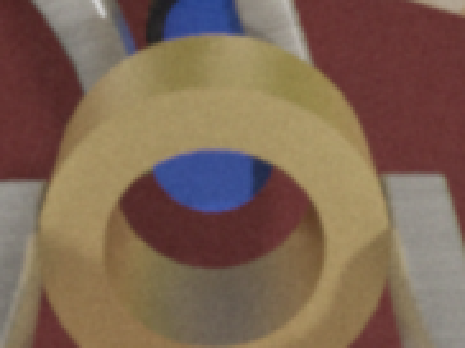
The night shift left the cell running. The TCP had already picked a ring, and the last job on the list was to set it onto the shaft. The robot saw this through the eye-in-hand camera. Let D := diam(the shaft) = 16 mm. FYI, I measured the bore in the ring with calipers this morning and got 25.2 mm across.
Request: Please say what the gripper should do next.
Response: It's lined up and straight, so slide it straight on.
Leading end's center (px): [213, 181]
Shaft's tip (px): [213, 155]
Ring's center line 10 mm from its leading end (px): [214, 219]
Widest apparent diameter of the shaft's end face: 123 px
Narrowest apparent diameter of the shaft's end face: 112 px
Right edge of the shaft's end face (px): [274, 154]
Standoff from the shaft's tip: 3.3 mm
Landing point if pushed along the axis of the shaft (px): [213, 169]
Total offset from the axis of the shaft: 2.1 mm
